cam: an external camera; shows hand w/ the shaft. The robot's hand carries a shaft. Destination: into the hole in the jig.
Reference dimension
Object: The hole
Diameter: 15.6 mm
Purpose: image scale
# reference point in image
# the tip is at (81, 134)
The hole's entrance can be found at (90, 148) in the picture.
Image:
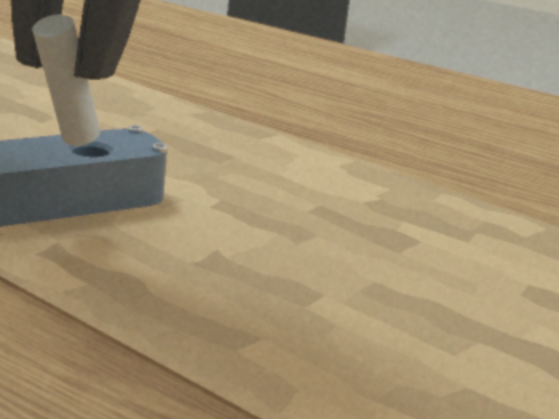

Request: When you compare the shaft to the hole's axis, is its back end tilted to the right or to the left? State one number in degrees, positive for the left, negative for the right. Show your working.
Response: Tip at (81, 134)
30 mm back along its center line: (64, 69)
If it were straight, that would be at (84, 59)
The difference has a component of 19.2 px to the left
At about 2.67 px/mm, that's 19.2 / 2.67 = 7.2 mm
Its back end leans asin(7.2 / 30) = 14° that way, so its tip points to the right
Final answer: +14

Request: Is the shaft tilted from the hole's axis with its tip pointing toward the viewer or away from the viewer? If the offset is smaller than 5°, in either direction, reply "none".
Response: away

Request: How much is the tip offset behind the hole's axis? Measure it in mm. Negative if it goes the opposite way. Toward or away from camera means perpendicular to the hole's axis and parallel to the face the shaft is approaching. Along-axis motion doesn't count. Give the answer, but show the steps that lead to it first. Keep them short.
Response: Tip at (81, 134), hole at (90, 148)
Gap along the axis ≈ 14.0 mm
Pushed straight in, it lands at (79, 167)
Its miss has a component of 18.9 px toward the viewer
Scale that way ≈ 0.89 px/mm
Offset = 18.9 / 0.89 = 21.2 mm
Final answer: -21.2
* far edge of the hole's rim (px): (91, 142)
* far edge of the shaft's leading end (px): (80, 123)
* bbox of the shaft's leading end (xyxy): [61, 122, 100, 145]
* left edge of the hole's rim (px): (72, 148)
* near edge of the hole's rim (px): (90, 155)
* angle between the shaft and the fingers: 31°
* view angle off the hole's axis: 69°
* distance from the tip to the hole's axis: 21.6 mm
